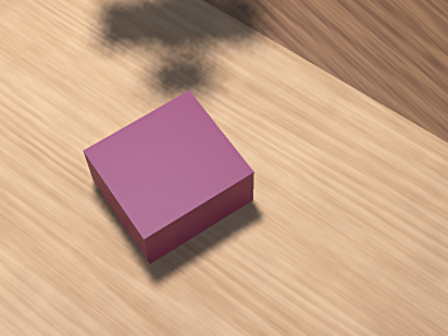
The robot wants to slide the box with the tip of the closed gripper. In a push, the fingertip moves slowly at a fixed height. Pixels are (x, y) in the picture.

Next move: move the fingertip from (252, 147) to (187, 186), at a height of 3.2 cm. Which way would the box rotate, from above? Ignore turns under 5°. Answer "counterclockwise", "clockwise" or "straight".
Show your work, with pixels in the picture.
In the picture, it goes mostly left.
The center of mass is at (169, 175).
The push's line passes below the center of mass.
Pushing left, below the center of mass, turns it clockwise.
Answer: clockwise
